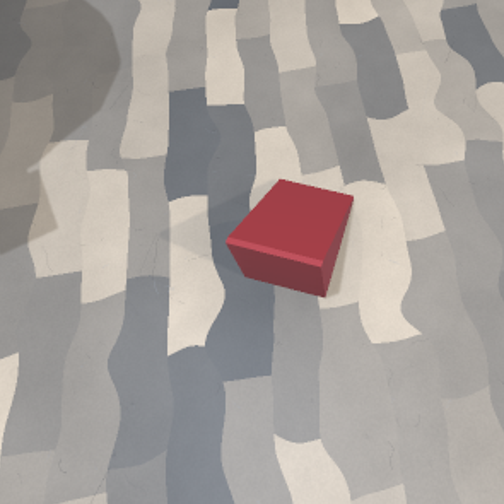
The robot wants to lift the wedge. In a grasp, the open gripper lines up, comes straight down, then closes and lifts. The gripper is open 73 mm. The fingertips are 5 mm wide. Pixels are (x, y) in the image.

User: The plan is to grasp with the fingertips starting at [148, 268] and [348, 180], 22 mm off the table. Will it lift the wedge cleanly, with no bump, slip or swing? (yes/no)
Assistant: no
